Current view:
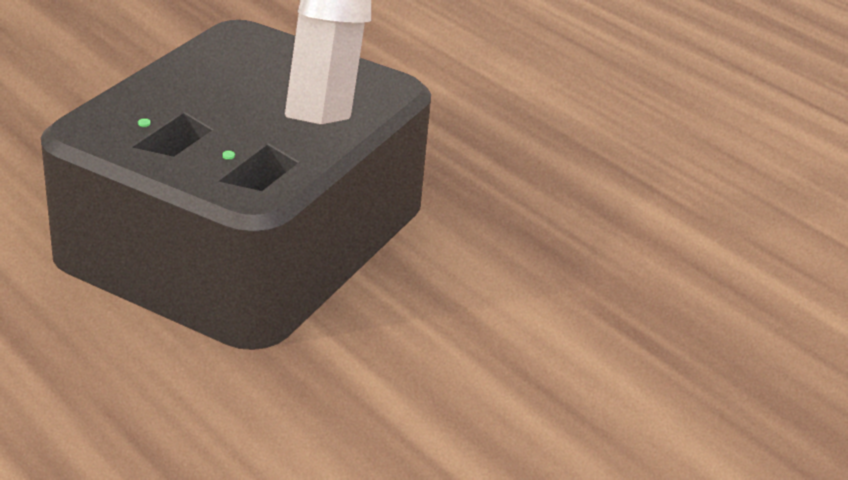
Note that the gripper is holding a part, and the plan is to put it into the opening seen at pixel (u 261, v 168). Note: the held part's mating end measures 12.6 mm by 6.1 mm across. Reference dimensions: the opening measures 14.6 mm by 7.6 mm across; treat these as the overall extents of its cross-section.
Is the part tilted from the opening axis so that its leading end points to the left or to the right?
left
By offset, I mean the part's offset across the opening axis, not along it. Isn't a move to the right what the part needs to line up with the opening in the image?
No
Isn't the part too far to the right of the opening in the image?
Yes
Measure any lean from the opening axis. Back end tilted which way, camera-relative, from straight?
Away from the camera.
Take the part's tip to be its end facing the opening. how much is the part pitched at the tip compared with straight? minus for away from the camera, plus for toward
+19°
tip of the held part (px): (320, 117)
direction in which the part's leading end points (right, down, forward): [-0.16, 0.95, 0.26]
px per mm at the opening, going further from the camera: 3.2
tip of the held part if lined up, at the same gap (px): (262, 114)
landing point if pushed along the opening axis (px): (317, 171)
